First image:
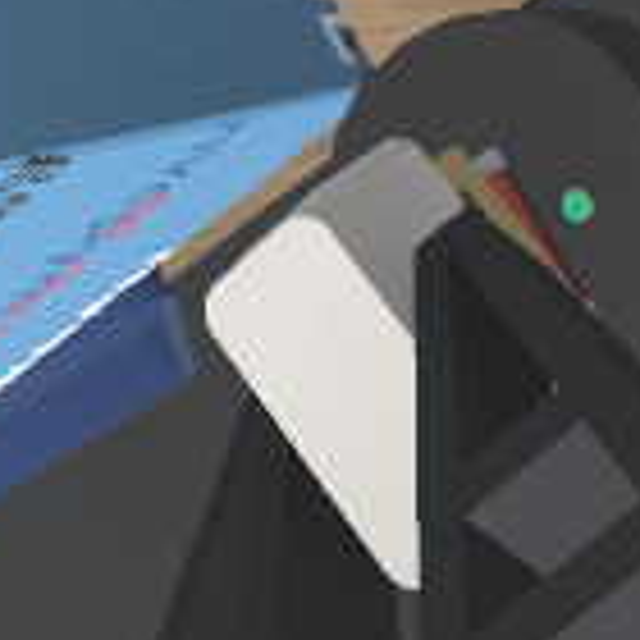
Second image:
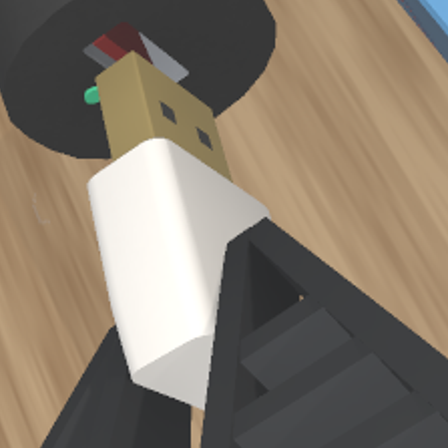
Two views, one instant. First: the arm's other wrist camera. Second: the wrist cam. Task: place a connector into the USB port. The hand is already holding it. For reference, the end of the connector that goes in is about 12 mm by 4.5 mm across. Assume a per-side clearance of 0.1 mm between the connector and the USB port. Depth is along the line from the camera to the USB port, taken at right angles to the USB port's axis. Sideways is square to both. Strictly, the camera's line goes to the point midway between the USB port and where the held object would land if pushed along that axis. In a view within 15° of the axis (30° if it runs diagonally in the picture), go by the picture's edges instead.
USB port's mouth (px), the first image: (517, 247)
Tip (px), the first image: (492, 239)
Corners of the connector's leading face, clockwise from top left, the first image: (406, 185), (456, 141), (580, 295), (528, 340)
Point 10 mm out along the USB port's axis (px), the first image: (458, 270)
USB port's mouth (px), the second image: (138, 62)
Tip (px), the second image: (154, 92)
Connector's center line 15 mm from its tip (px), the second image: (188, 223)
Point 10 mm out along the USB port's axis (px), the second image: (176, 146)
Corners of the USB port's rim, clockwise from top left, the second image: (81, 50), (124, 20), (190, 73), (151, 100)
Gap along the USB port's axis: 3.2 mm
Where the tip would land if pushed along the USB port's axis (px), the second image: (143, 66)
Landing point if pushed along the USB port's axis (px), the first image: (510, 233)
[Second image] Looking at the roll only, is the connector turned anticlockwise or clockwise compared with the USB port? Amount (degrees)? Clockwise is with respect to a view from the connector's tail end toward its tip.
5° anticlockwise
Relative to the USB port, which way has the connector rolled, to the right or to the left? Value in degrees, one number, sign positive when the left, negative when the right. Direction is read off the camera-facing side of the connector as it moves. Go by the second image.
5
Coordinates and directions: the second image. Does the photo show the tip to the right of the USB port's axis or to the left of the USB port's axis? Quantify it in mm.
0.2 mm right
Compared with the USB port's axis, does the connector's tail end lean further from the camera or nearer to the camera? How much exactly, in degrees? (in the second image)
8° nearer
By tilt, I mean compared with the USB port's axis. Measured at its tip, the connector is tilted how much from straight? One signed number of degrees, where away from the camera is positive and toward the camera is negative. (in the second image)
+8°
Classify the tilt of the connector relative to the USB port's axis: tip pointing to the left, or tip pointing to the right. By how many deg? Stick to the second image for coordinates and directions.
7° right
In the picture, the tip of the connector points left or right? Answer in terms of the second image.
right
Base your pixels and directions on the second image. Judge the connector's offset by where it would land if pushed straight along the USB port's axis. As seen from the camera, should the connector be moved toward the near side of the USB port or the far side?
near
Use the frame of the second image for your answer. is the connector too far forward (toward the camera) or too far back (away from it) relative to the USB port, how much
too far back, 0.9 mm
